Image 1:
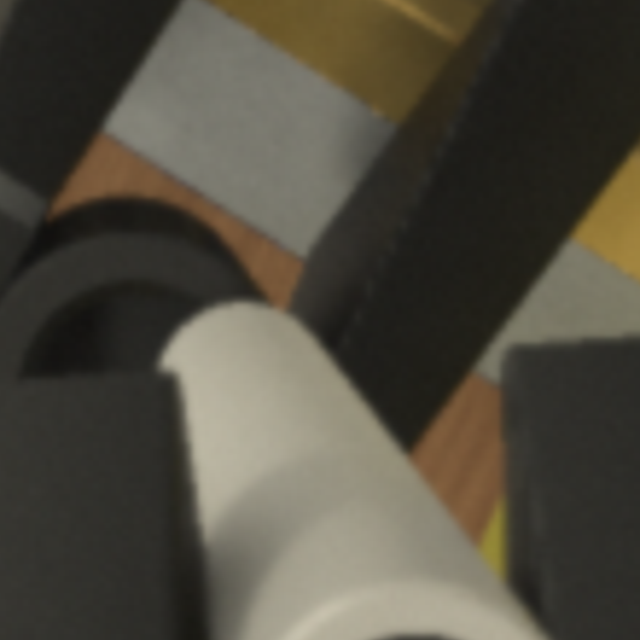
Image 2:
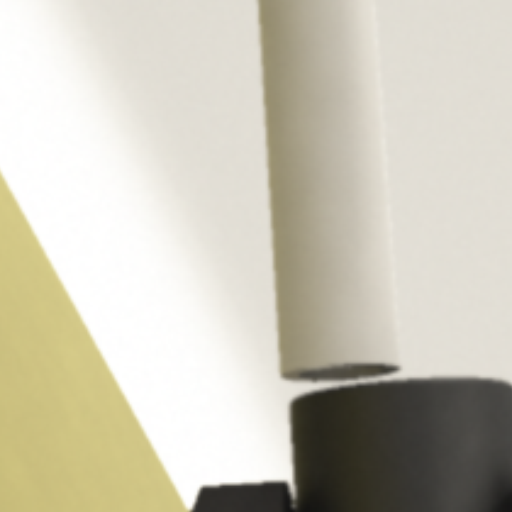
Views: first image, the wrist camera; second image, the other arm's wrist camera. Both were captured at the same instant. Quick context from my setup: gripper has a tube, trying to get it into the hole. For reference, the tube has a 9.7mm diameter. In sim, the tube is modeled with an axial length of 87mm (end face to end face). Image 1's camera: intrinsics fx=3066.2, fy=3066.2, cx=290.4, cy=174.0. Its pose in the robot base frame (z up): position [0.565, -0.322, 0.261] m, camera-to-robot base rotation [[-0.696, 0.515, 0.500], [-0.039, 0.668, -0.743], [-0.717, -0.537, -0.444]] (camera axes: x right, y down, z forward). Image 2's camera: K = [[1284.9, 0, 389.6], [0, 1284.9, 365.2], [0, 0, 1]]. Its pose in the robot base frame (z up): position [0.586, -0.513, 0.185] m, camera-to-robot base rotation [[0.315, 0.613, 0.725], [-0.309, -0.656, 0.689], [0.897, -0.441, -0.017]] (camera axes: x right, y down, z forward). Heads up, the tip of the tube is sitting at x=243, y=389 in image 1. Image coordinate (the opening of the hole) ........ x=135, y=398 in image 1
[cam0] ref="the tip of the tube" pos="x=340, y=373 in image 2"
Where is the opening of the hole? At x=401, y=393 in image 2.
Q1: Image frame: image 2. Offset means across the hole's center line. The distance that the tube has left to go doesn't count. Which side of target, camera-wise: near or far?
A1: Near.
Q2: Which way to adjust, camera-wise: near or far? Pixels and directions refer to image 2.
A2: Far.
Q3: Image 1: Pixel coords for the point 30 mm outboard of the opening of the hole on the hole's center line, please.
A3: x=147, y=474
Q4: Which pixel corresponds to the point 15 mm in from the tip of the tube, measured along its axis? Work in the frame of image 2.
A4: x=328, y=190
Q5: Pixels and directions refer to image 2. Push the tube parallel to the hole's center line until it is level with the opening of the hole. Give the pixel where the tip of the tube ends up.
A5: x=342, y=391
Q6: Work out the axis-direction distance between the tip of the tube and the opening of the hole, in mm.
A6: 1.5
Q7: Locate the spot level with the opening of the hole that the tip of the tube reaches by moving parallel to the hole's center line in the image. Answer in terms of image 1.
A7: x=242, y=386
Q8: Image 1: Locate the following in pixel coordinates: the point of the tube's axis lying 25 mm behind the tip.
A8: x=271, y=449
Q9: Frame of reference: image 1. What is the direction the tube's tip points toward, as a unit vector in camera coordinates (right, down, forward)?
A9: [-0.07, -0.05, 1.00]
